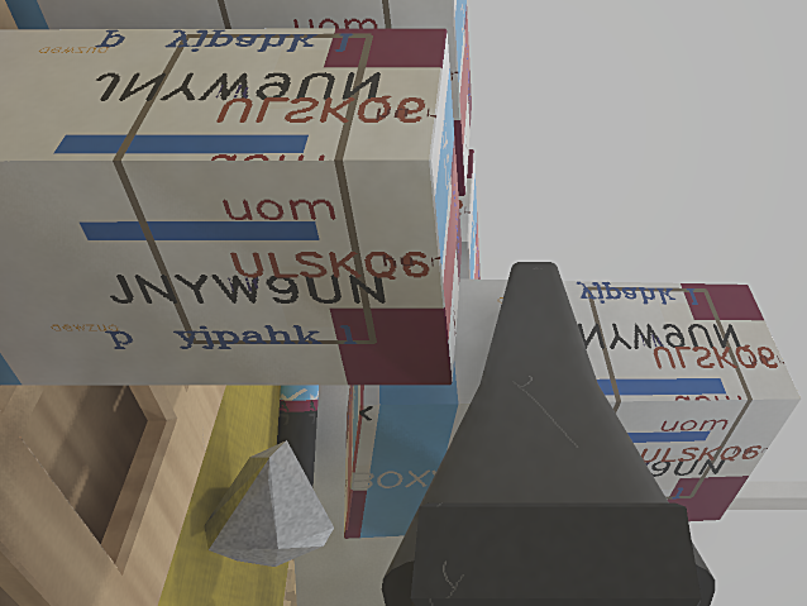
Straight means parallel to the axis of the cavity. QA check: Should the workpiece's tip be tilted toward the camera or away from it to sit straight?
The tip should be tilted 14° away from the camera.
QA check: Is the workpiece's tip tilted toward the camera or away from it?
The tip is tilted 14° toward the camera.
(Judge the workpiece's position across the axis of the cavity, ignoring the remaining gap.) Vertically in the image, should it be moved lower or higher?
Lower
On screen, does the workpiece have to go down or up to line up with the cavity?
Down
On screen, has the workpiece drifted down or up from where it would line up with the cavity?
Up
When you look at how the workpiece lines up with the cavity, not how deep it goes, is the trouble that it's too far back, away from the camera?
Yes
